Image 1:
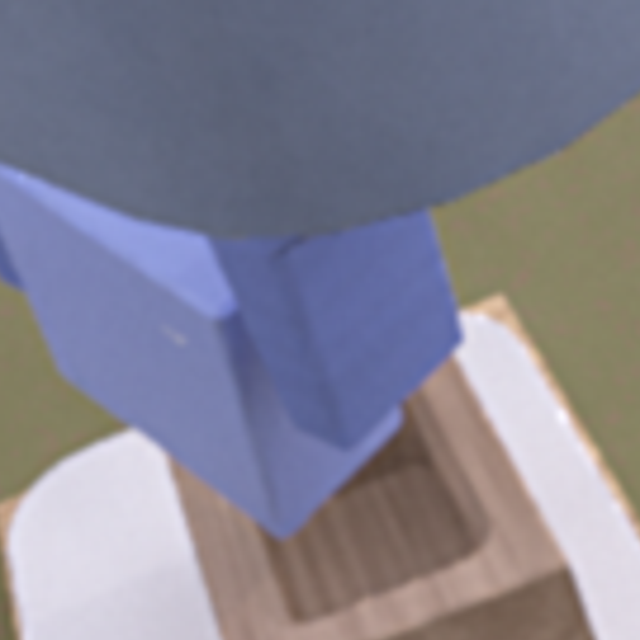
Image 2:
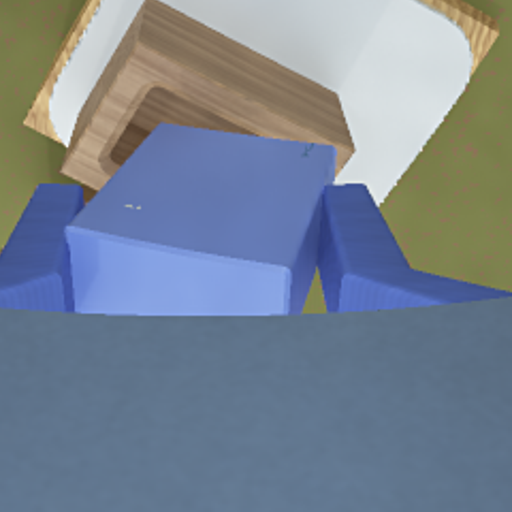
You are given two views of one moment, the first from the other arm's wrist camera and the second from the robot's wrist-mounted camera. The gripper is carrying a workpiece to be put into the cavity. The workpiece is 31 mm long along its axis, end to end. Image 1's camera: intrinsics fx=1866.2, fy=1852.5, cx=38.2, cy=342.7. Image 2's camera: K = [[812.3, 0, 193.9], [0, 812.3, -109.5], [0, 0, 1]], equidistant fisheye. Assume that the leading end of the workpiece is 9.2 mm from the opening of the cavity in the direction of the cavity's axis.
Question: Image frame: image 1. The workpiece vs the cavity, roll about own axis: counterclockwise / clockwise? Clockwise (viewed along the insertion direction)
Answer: Counterclockwise
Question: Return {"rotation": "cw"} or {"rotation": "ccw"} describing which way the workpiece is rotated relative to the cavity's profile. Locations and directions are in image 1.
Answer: {"rotation": "ccw"}
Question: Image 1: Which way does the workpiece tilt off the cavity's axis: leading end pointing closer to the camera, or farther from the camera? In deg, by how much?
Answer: Farther, 17 deg
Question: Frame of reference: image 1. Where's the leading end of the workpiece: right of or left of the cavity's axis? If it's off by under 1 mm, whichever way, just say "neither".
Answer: Left
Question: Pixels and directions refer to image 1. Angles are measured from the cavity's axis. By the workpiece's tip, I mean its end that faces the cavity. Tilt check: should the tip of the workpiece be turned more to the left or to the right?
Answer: right
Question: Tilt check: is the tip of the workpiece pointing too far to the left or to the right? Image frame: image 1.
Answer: left
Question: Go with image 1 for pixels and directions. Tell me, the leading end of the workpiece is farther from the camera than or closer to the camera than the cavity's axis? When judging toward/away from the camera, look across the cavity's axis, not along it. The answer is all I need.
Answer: Farther
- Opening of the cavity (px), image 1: (333, 466)
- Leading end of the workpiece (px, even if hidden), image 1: (225, 396)
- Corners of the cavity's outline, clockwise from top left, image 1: (210, 403), (375, 334), (476, 540), (285, 616)
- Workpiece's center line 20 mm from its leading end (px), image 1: (181, 254)
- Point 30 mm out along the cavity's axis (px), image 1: (213, 197)
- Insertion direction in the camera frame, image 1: [0.39, 0.72, 0.58]
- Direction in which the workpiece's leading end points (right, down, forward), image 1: [0.24, 0.56, 0.79]
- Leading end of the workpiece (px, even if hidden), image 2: (244, 176)
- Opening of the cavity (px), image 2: (207, 165)
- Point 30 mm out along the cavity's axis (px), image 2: (206, 285)
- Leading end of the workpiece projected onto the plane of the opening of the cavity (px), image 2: (241, 145)
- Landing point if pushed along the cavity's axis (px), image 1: (261, 470)
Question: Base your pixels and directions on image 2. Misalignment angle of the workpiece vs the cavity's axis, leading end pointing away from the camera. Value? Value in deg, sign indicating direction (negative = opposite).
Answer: +4
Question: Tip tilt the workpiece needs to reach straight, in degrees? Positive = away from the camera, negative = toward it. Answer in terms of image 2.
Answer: -4°
